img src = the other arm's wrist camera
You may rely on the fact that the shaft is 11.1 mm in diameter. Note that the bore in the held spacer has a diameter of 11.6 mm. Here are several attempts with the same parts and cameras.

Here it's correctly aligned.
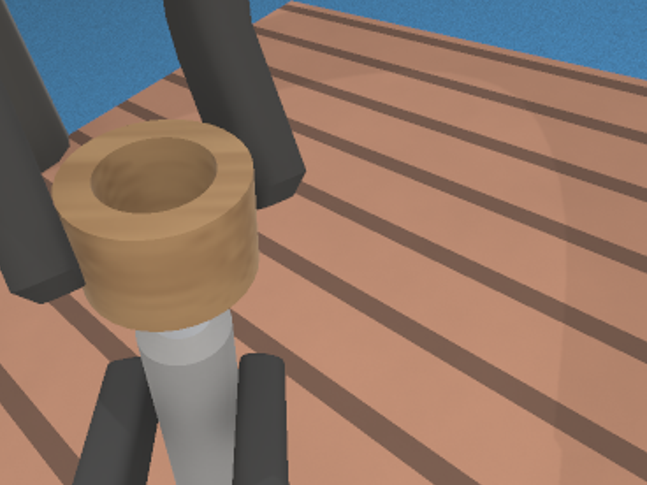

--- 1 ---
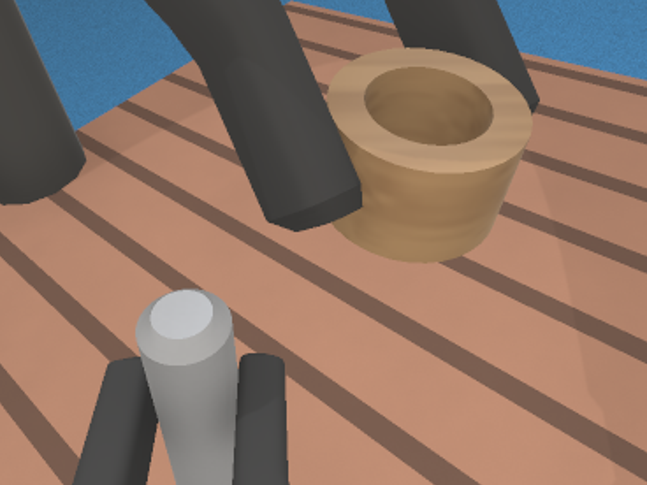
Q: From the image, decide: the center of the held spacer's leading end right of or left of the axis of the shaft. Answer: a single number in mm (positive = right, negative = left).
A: +25
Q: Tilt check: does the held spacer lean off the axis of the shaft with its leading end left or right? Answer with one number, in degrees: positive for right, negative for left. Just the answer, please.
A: -3
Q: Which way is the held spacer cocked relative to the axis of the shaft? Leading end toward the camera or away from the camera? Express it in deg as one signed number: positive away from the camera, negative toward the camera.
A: +7
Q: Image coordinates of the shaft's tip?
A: [181, 313]
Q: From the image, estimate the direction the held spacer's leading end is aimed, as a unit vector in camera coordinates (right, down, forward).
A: [-0.03, 0.70, 0.71]

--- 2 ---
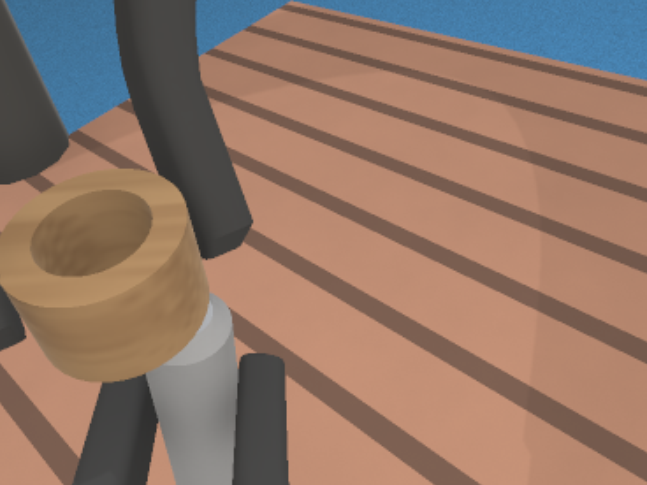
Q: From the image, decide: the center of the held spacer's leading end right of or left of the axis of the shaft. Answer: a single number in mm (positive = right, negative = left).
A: -6
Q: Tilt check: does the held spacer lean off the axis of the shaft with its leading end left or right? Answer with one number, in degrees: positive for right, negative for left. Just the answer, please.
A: +5
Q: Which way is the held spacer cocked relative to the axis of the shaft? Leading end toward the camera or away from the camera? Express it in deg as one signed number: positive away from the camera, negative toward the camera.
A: +1
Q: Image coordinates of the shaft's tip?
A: [181, 313]
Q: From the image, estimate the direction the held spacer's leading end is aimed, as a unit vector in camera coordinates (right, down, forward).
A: [0.10, 0.74, 0.66]

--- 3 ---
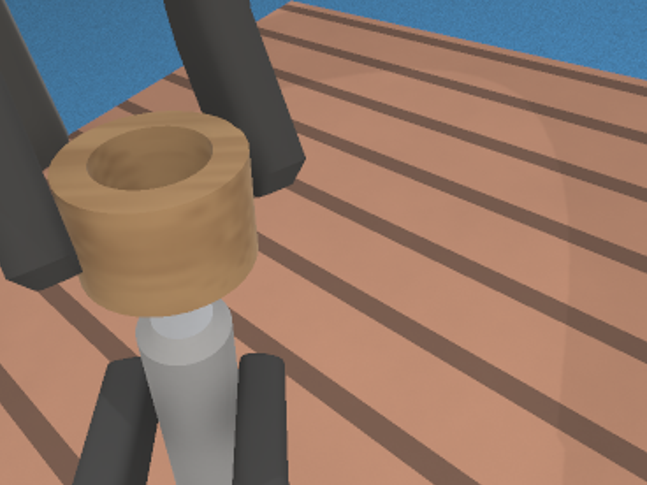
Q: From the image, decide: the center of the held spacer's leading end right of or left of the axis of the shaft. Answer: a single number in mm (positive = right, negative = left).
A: 0
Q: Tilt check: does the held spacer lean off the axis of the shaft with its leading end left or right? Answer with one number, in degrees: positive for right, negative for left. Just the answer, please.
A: 0
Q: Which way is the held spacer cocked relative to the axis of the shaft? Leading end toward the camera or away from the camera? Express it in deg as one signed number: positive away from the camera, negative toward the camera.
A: -5
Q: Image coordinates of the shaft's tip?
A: [181, 313]
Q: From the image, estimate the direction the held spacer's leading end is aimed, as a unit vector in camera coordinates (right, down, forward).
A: [0.05, 0.83, 0.56]

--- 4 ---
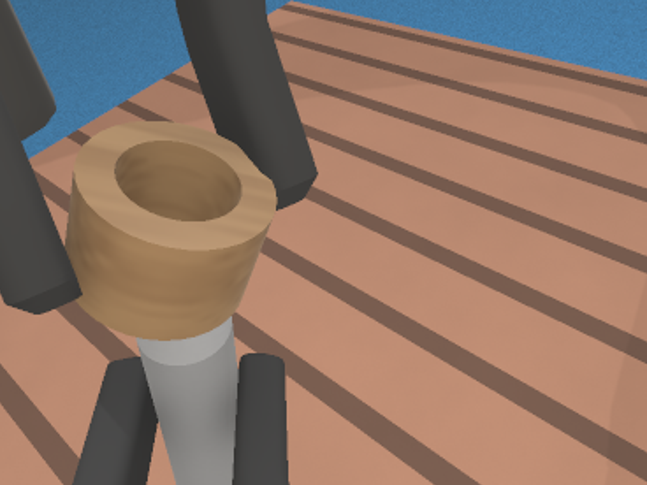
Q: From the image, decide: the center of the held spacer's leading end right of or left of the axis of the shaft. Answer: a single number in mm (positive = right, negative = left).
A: -2
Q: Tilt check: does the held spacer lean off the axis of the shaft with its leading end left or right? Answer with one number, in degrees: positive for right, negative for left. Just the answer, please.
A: -18
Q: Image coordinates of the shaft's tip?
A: [181, 313]
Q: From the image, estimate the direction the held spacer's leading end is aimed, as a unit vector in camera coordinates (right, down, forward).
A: [-0.29, 0.76, 0.58]

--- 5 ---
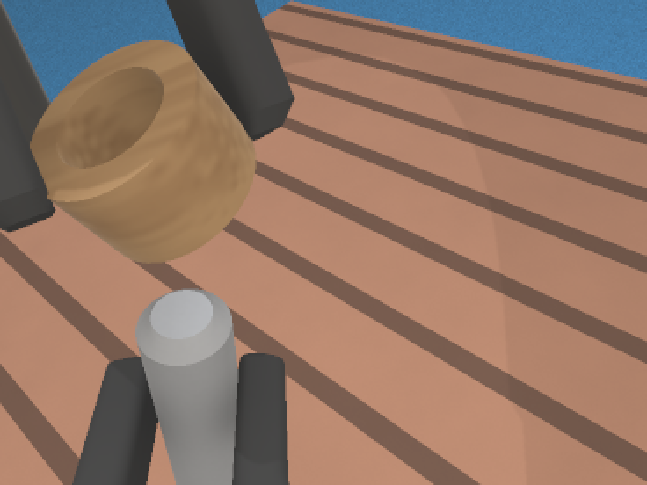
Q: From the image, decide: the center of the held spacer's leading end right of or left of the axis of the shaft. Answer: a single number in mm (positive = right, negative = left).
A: +2
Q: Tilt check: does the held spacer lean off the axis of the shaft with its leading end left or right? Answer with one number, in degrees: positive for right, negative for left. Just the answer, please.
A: +26
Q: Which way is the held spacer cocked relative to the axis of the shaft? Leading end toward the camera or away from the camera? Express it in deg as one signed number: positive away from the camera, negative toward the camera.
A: +9
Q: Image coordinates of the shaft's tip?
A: [181, 313]
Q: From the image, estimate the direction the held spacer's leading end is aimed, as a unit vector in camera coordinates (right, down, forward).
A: [0.41, 0.53, 0.74]

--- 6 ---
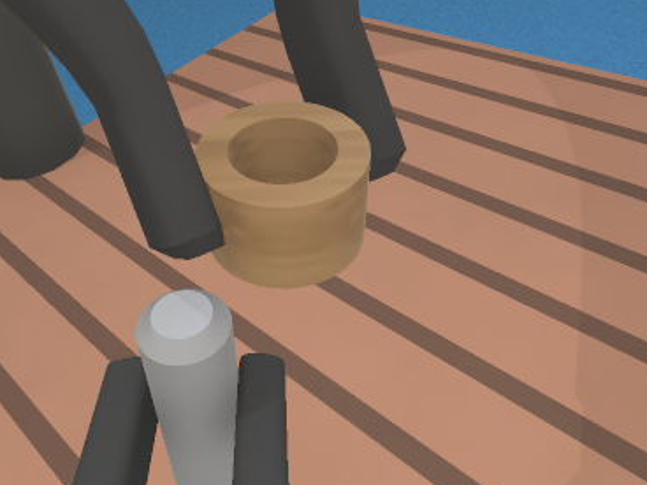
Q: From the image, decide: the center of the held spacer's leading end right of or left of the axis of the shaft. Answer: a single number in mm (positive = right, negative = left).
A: +13
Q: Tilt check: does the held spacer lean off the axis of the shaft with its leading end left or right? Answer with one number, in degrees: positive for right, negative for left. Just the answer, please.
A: +1
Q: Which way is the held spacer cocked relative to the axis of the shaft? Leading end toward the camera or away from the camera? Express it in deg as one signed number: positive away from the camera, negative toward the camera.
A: +2
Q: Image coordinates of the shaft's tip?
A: [181, 313]
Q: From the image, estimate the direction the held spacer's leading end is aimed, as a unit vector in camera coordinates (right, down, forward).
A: [0.03, 0.75, 0.66]
